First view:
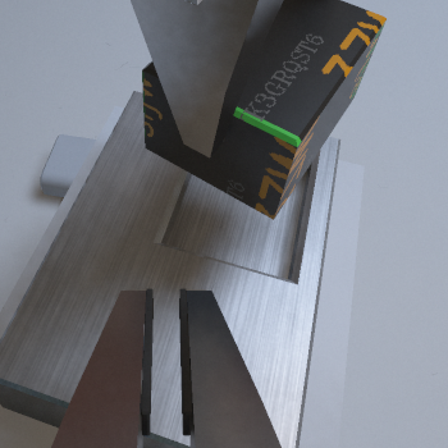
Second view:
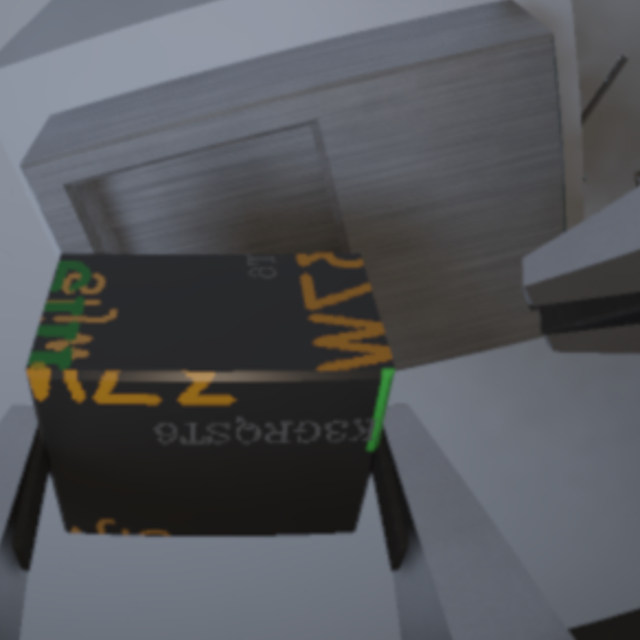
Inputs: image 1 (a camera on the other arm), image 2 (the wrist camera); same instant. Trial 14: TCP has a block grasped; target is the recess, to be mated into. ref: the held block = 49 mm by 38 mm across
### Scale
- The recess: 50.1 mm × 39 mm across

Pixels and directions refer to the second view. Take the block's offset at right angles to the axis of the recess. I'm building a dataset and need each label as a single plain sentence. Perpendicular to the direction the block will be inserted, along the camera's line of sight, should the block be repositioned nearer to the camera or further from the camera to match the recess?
It should be repositioned nearer to the camera.
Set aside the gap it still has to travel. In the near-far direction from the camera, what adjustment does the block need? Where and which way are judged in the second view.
Move it nearer the camera.
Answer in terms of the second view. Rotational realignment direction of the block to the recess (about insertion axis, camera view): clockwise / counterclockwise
counterclockwise
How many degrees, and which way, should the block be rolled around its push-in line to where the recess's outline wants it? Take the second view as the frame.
17° counterclockwise.
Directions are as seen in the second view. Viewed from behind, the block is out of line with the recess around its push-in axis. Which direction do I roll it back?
Counterclockwise
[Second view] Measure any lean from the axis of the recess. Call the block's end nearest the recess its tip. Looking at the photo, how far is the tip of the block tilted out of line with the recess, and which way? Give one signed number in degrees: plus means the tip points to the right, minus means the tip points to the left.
-3°
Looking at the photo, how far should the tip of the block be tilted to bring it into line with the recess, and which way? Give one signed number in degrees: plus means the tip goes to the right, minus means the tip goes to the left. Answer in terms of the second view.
3°
